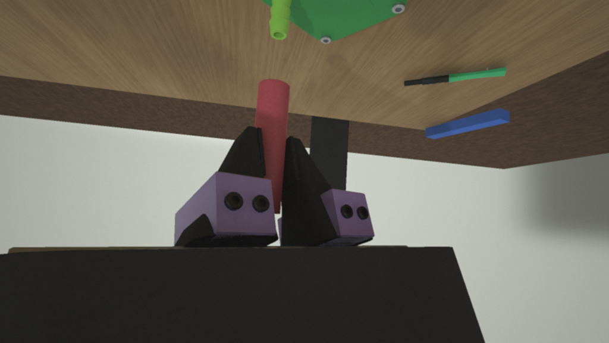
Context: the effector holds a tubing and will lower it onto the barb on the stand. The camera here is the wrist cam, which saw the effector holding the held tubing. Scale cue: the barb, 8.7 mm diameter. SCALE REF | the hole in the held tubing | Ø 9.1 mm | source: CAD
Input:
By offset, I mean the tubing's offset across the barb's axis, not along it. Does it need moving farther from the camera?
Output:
Yes.
